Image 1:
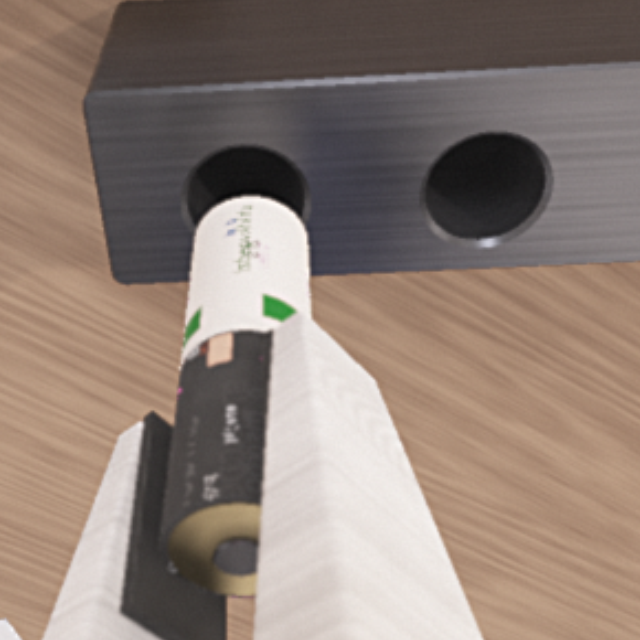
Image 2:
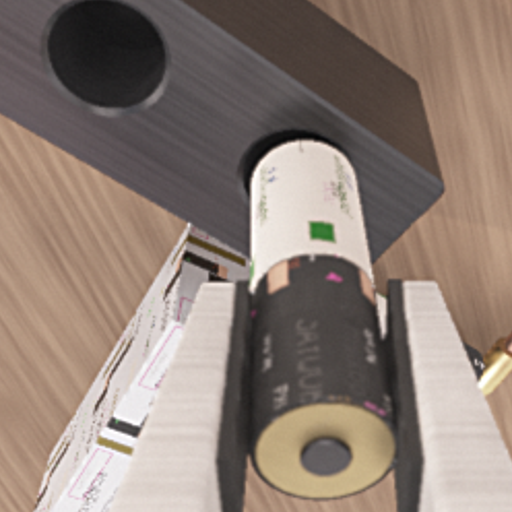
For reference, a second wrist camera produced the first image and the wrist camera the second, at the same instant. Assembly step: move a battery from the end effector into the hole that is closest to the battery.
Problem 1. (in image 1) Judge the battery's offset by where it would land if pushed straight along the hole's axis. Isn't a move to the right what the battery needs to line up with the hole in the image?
No
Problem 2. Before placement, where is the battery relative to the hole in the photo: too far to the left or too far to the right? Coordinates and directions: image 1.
It's too far to the right.
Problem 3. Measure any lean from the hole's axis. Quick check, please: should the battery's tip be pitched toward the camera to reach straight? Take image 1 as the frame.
No
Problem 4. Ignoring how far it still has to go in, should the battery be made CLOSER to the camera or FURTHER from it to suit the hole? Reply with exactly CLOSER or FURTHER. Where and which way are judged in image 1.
CLOSER
